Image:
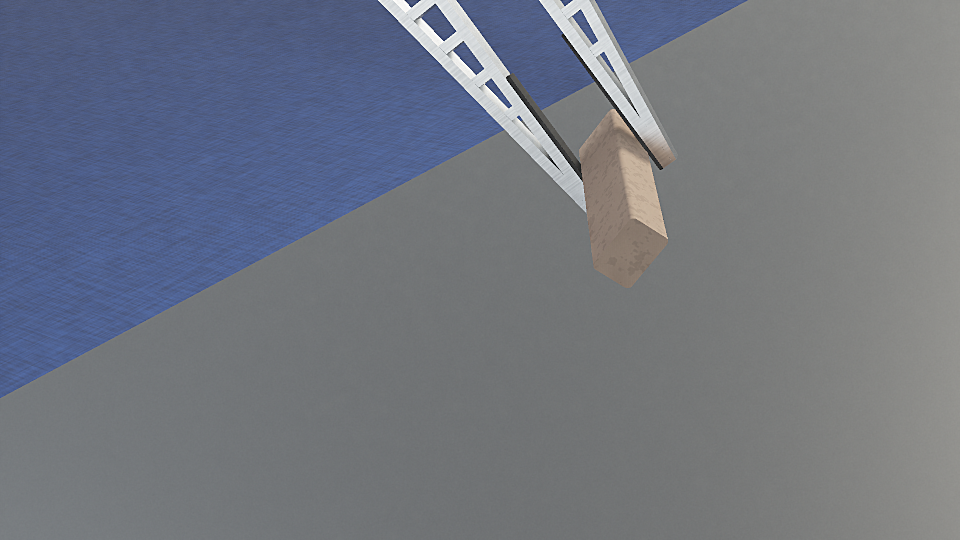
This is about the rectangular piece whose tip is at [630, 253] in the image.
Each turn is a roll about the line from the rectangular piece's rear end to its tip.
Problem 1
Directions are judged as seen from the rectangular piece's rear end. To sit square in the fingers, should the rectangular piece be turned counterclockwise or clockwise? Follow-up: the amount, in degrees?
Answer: 16 degrees counterclockwise
